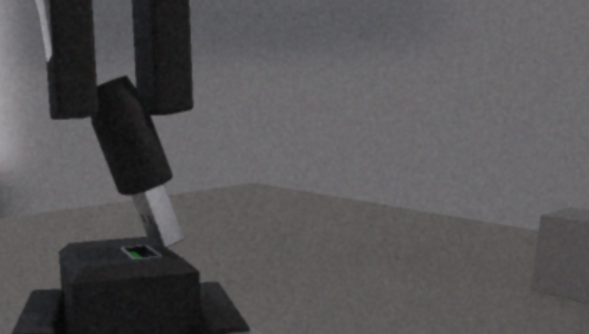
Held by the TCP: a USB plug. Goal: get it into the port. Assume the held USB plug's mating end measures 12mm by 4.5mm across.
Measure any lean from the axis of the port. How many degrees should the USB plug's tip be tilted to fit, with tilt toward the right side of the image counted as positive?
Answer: -18°

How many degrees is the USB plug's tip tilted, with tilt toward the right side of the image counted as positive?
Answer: 18°

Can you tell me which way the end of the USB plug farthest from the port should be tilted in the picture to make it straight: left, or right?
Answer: Right

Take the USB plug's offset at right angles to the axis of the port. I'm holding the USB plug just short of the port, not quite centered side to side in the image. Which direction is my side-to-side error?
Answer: Rightward.

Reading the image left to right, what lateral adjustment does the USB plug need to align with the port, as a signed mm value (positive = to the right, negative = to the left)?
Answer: -5.4 mm

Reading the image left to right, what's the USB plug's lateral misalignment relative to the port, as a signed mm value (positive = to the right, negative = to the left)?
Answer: +5.4 mm

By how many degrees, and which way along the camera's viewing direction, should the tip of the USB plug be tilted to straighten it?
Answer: 3° toward the camera

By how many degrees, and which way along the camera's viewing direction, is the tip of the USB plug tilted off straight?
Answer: 3° away from the camera

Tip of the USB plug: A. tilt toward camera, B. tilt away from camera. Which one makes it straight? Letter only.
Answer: A
